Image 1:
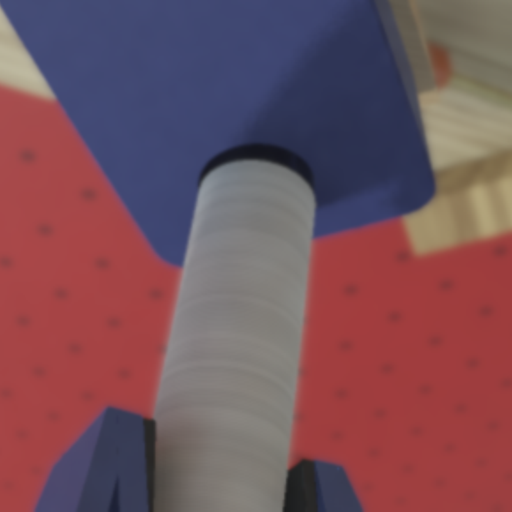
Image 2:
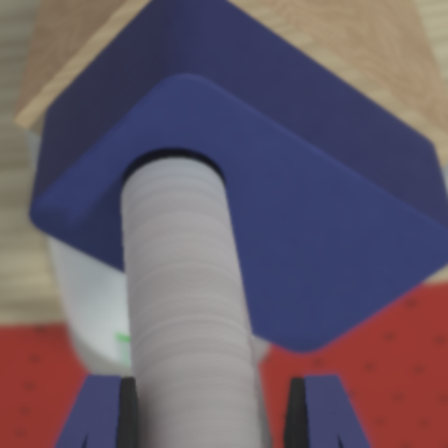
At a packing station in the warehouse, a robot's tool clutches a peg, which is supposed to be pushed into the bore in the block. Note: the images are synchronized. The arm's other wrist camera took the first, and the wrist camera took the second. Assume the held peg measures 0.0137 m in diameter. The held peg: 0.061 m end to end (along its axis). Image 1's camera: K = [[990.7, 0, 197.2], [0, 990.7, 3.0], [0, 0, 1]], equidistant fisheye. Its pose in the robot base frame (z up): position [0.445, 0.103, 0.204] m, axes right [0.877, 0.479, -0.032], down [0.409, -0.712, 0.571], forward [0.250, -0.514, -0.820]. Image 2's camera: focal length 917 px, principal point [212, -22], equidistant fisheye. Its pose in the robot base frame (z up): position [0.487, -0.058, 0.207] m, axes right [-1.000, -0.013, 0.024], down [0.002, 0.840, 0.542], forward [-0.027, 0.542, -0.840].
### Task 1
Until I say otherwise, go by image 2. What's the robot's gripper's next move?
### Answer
Swing the peg's back end 5° left and 5° farther from the camera, pivoting on its leading end. Then slide it straight in.
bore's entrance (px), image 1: [256, 185]
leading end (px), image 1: [256, 201]
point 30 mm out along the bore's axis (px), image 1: [259, 398]
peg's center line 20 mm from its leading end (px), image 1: [235, 341]
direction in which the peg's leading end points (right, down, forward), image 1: [0.15, -0.60, 0.79]
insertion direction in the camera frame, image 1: [0.03, -0.57, 0.82]
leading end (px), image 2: [173, 198]
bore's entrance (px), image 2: [173, 184]
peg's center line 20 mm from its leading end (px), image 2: [186, 309]
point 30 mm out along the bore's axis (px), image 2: [171, 372]
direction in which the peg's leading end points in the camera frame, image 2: [-0.11, -0.46, 0.88]
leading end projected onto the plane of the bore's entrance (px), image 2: [173, 184]
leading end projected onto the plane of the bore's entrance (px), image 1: [256, 185]
